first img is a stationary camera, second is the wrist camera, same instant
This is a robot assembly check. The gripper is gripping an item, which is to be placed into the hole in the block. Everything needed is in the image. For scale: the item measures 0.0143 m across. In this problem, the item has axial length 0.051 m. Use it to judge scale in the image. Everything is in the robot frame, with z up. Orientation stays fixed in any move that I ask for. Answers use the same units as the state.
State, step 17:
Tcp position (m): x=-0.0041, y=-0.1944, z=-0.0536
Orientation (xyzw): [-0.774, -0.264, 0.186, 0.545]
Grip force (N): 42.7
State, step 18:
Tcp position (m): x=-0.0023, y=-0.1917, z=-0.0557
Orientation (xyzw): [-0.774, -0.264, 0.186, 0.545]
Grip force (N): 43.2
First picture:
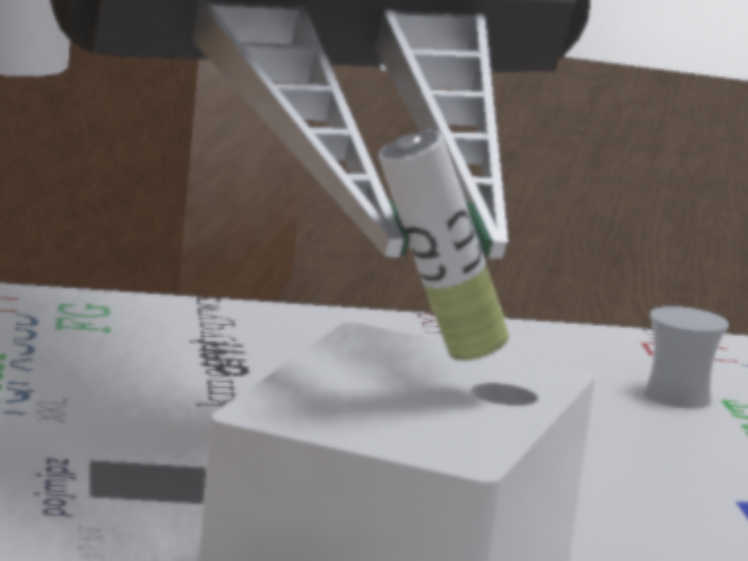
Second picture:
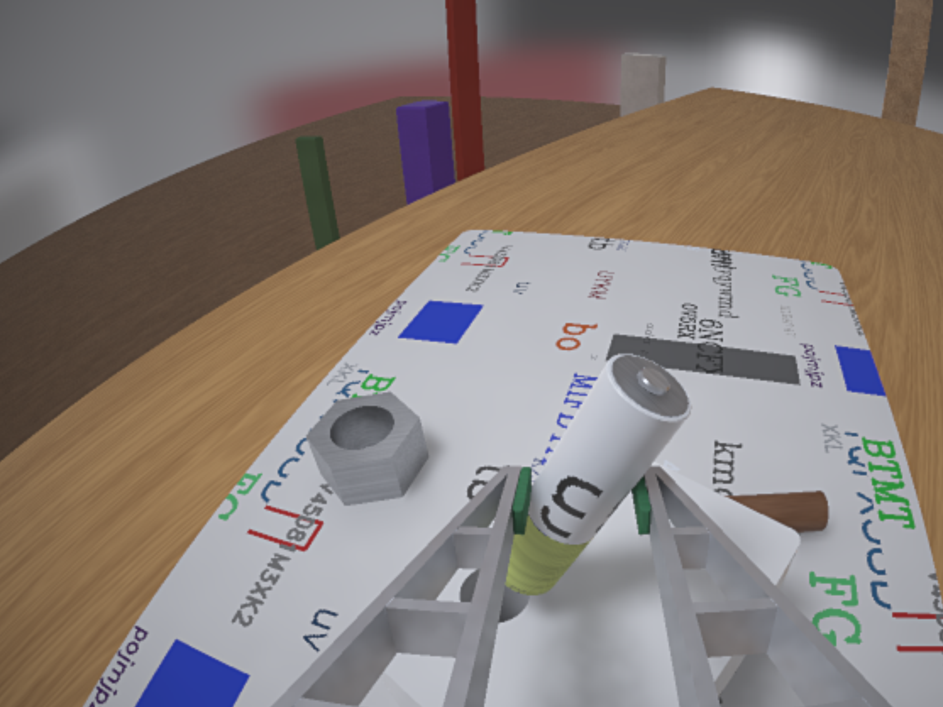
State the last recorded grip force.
43.2 N
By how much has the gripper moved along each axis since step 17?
x=0.0018, y=0.0027, z=-0.0021
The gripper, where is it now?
x=-0.0023, y=-0.1917, z=-0.0557
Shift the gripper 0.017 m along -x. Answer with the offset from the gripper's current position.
x=-0.0170, y=0.0000, z=0.0000
